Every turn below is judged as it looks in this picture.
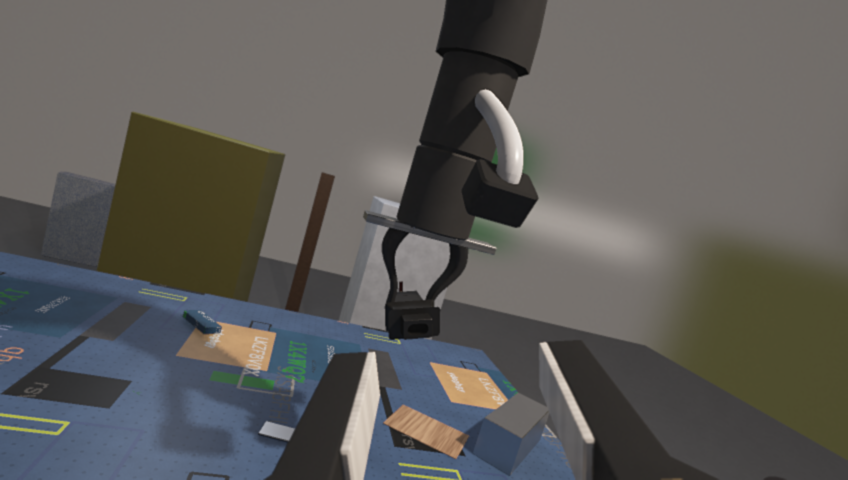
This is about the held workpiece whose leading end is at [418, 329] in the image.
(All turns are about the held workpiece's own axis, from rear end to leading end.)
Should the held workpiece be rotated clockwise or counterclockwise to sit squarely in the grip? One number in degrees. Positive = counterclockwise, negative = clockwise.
-16
